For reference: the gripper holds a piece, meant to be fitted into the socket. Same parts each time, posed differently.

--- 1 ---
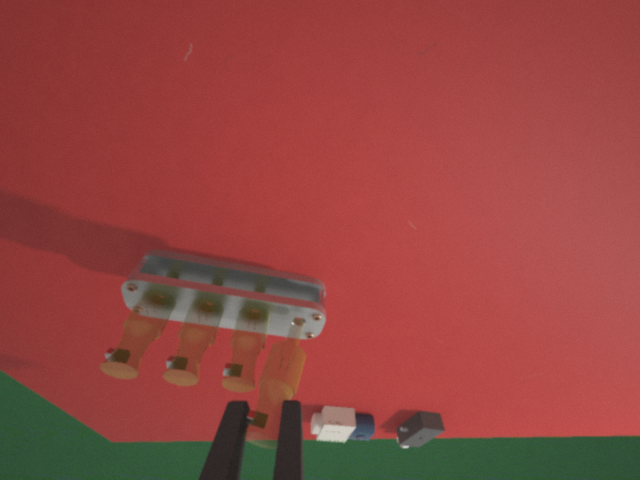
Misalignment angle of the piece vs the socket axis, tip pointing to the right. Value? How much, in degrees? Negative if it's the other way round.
11

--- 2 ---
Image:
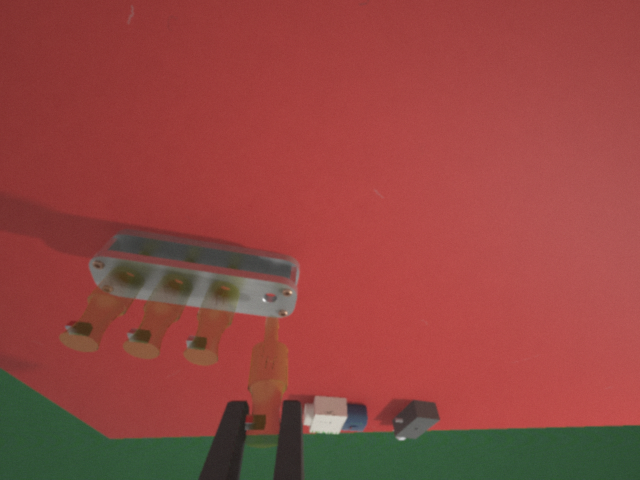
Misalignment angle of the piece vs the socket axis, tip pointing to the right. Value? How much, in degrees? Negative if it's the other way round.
-5
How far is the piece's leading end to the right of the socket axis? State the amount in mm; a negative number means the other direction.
3

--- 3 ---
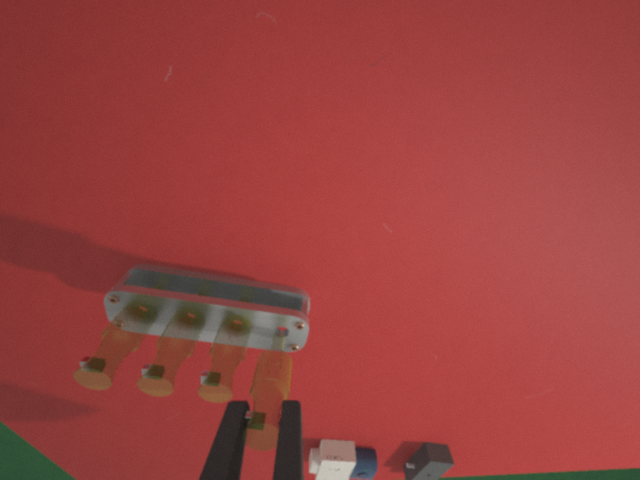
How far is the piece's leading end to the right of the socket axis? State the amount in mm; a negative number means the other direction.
-1

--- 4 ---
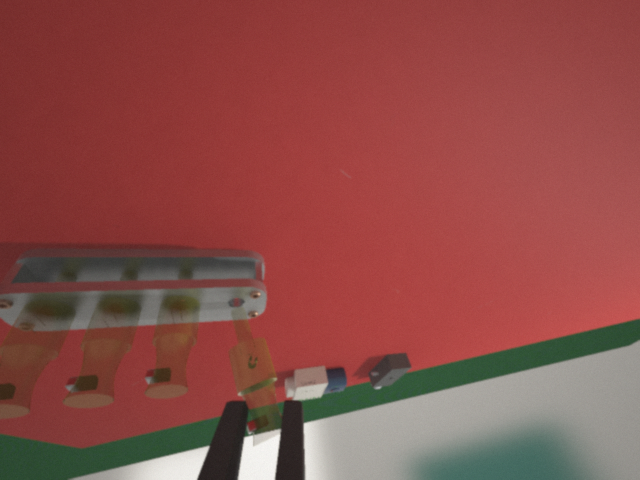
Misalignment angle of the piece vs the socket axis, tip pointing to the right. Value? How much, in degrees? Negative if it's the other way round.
-14
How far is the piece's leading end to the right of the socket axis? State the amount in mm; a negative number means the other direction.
1

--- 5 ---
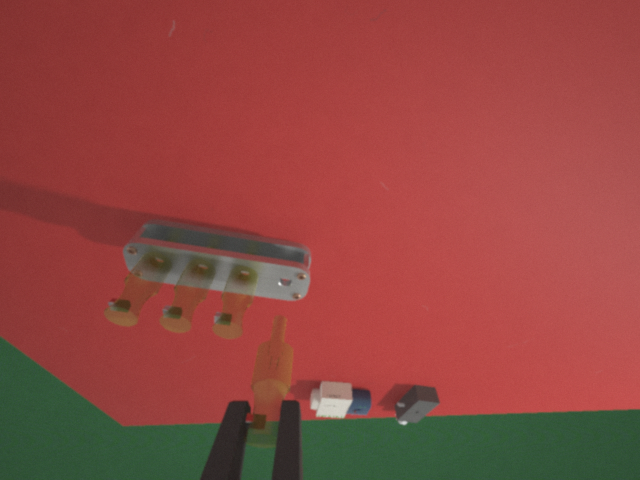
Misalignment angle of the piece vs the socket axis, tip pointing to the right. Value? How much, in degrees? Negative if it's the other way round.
0
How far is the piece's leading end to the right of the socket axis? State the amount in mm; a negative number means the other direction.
0
